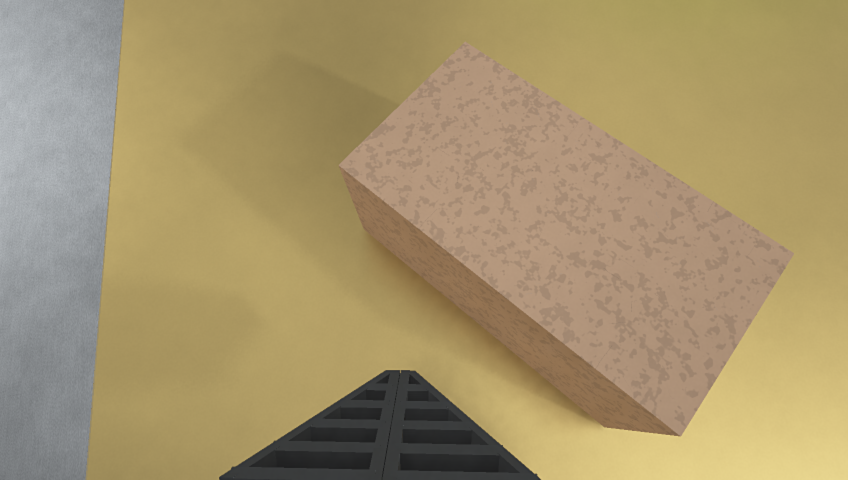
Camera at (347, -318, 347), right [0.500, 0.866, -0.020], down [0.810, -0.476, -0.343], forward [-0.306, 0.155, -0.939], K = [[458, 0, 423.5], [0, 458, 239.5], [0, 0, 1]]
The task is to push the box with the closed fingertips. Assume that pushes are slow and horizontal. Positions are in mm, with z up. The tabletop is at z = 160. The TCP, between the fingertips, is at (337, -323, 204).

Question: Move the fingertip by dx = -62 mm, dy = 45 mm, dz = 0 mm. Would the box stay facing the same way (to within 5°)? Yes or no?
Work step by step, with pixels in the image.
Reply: The push goes from (400, 383) to (427, 159).
In the image, it goes mostly up.
The center of mass is at (536, 238). Projected to the push's height, it's at (545, 223).
The push's line passes left of the center of mass.
Pushing up, left of the center of mass, turns it clockwise.
Answer: No

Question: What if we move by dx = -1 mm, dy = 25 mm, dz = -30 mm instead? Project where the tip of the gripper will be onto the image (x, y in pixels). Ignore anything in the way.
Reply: (463, 348)

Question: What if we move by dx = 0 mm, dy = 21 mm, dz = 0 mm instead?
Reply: (459, 348)

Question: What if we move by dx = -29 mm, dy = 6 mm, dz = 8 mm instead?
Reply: (368, 287)

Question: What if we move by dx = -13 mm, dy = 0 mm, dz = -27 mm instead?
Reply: (388, 354)

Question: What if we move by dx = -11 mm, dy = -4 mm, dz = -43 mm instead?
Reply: (386, 368)

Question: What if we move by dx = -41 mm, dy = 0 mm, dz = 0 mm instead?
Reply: (339, 269)
